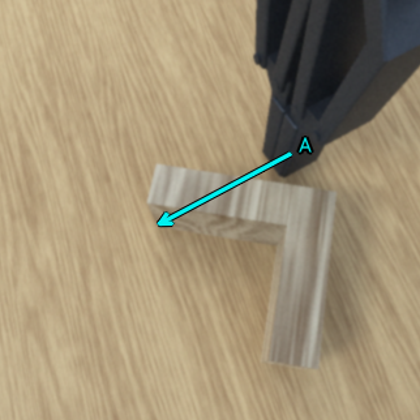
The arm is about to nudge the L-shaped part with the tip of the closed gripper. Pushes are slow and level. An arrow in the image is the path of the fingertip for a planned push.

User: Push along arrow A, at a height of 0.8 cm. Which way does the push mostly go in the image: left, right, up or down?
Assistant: left

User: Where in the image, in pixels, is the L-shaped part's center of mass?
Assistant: (262, 246)

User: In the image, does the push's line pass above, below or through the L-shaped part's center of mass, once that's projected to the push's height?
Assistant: Above it

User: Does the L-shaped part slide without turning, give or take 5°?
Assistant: No
